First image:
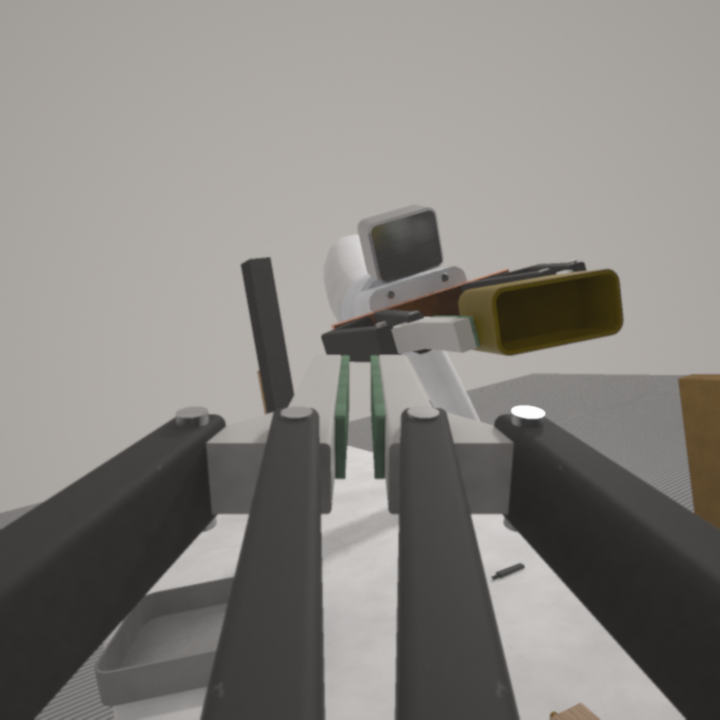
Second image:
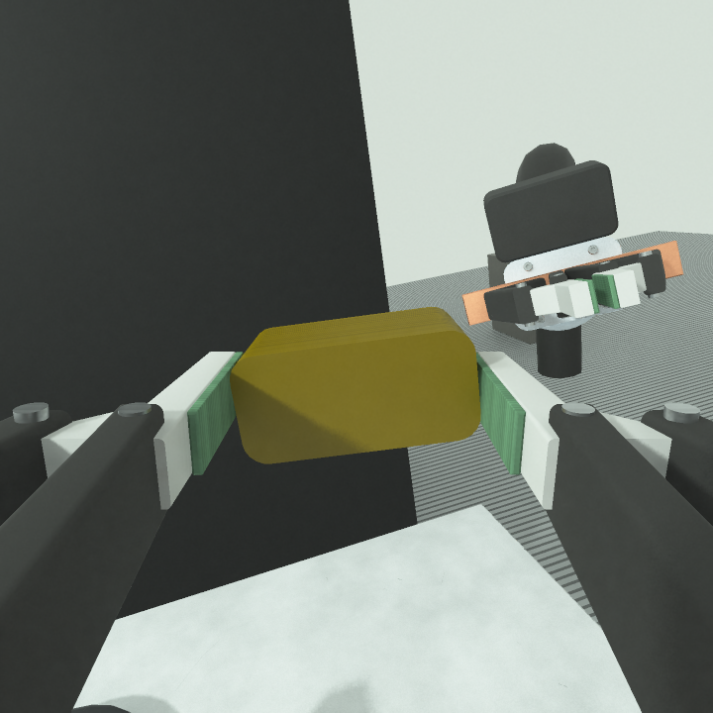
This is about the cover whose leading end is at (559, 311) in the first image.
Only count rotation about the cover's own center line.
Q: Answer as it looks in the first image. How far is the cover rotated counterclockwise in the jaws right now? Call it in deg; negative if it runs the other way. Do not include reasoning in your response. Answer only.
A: -7.6

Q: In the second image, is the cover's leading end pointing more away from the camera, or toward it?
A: away
